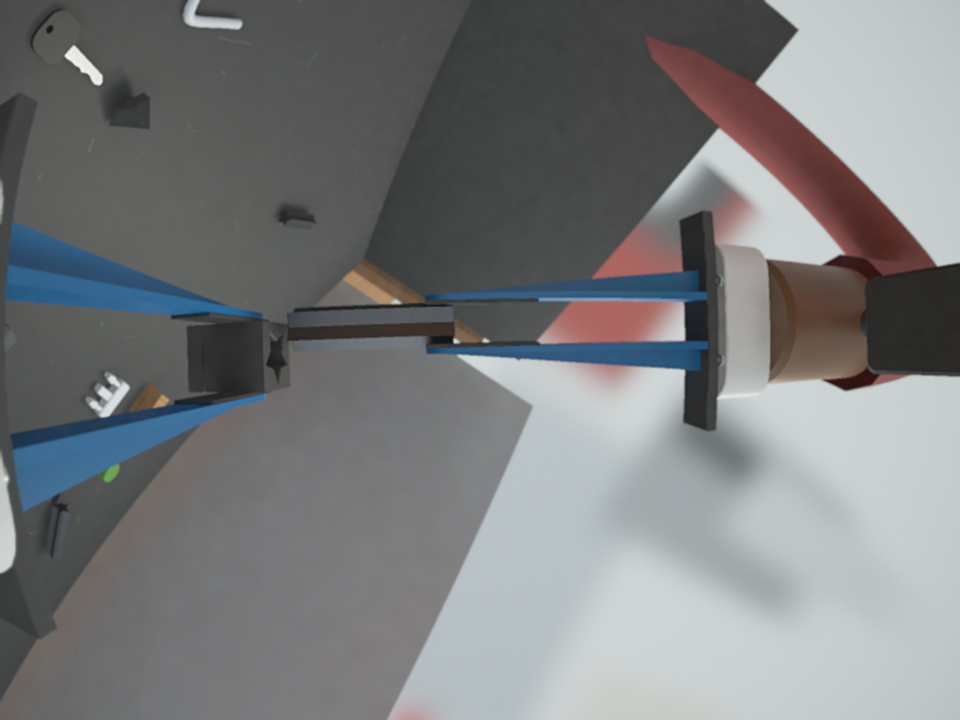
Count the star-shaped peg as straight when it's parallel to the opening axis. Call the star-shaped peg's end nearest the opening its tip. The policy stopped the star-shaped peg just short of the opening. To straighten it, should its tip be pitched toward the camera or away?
Its tip should be pitched away from the camera.

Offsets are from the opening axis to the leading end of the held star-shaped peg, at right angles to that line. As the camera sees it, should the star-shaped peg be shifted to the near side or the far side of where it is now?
the near side

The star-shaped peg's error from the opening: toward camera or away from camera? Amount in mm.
Away from camera, 7.6 mm.

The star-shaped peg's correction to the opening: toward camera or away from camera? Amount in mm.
Toward camera, 7.6 mm.

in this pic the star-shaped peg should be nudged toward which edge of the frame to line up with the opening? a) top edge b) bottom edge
b

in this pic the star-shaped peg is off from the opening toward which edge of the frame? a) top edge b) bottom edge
a
